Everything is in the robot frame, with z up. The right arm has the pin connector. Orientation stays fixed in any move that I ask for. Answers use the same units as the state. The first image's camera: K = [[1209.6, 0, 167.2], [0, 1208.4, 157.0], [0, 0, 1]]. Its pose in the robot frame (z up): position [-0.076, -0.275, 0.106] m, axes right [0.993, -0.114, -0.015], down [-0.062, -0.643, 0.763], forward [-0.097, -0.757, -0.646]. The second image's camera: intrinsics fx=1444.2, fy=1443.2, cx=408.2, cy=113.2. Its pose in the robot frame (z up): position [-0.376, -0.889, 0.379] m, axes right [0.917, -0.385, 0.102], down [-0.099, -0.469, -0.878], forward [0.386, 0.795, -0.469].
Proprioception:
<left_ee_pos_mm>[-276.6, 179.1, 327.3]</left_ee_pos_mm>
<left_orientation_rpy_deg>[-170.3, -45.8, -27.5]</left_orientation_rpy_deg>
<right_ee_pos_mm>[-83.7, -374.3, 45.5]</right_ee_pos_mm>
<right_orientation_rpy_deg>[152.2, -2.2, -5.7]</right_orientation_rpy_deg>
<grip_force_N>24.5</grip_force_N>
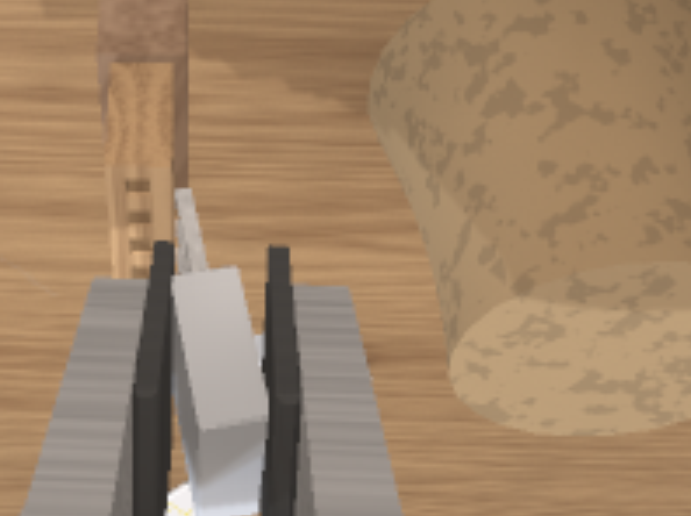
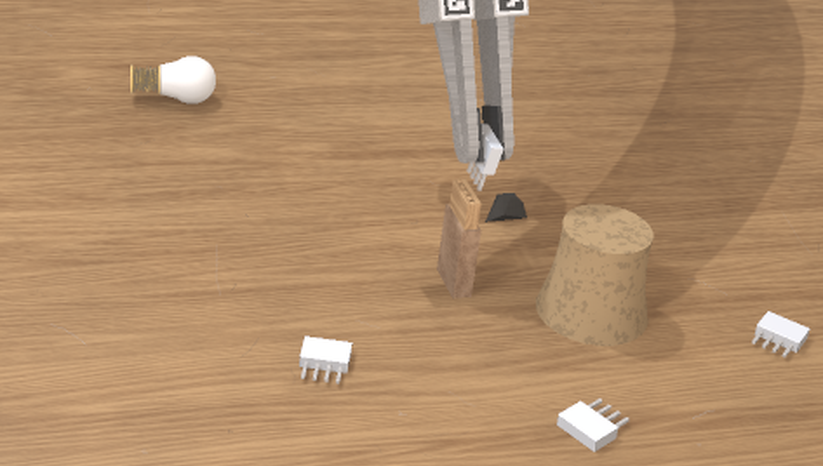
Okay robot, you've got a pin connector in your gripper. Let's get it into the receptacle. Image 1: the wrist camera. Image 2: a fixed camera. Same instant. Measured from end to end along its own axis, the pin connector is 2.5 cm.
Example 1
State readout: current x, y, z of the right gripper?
[-83.7, -374.3, 45.5]
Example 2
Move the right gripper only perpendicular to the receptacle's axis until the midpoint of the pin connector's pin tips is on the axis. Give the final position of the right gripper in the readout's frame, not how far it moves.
[-88.5, -377.7, 45.5]
